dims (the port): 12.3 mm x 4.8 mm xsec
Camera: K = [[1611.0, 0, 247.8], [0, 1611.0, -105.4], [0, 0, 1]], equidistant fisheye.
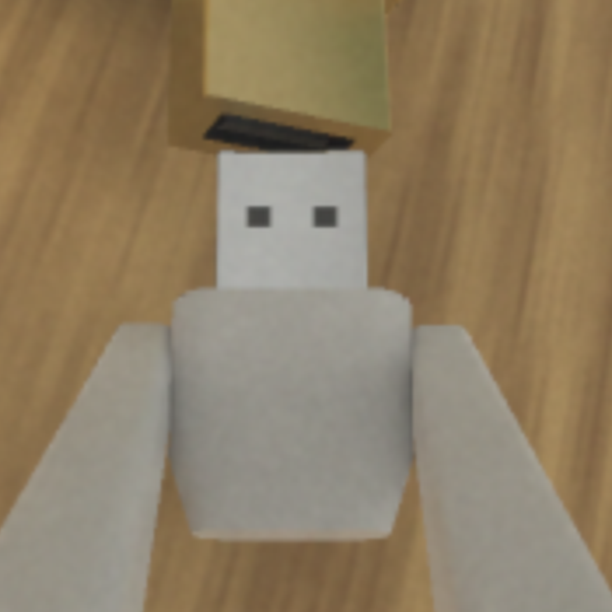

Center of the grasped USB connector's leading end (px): [291, 160]
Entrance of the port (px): [279, 139]
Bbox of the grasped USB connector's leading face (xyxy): [217, 149, 365, 169]
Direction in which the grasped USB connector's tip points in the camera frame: [0.01, -0.86, 0.50]
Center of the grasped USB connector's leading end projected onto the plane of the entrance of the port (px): [291, 128]
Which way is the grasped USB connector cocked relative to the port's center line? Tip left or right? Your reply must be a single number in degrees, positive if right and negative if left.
1
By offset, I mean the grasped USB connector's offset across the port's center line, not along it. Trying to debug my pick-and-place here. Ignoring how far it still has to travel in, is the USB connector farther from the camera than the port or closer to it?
Closer
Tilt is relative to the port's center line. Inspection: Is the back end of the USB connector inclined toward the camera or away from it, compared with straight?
The back end is inclined 7° away from the camera.
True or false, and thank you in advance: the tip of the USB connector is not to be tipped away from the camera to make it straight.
False
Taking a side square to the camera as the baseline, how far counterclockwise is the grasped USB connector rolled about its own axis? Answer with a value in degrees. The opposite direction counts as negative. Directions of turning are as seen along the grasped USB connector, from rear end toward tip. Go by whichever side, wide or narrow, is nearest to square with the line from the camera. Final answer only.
0
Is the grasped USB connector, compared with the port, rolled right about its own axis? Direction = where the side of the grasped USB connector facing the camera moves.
No
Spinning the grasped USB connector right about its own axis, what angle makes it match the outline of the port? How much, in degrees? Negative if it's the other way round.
24
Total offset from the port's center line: 2.1 mm
